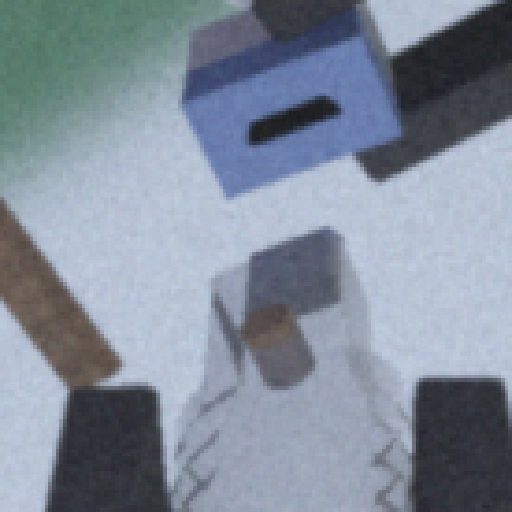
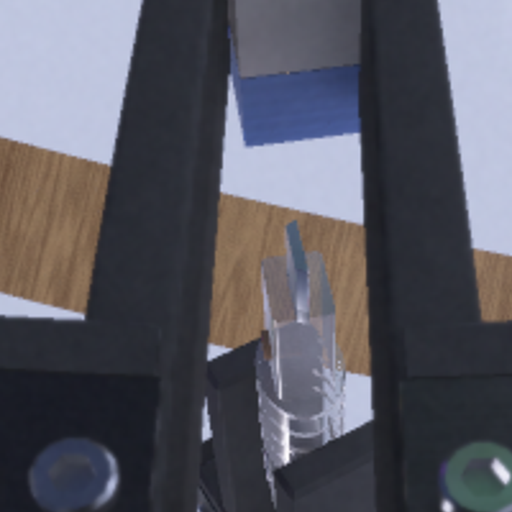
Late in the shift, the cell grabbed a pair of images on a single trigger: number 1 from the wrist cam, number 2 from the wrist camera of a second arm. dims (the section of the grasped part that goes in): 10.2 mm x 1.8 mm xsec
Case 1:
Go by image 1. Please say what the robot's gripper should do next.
It's lined up and straight, so guide it straight in.
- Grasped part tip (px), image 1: [292, 247]
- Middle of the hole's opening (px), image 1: [291, 119]
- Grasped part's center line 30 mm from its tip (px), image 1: [290, 429]
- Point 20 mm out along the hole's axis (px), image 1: [292, 200]
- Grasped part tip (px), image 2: [296, 245]
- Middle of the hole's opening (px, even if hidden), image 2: [287, 81]
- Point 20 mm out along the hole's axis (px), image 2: [291, 199]
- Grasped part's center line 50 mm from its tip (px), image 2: [302, 436]
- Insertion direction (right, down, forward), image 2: [-0.01, -0.82, -0.57]
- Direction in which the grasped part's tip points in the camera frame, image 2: [-0.01, -0.82, -0.57]
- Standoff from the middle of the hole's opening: 29.2 mm
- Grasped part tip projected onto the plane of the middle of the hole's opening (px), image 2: [290, 80]
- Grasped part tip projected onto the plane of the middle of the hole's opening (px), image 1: [292, 123]
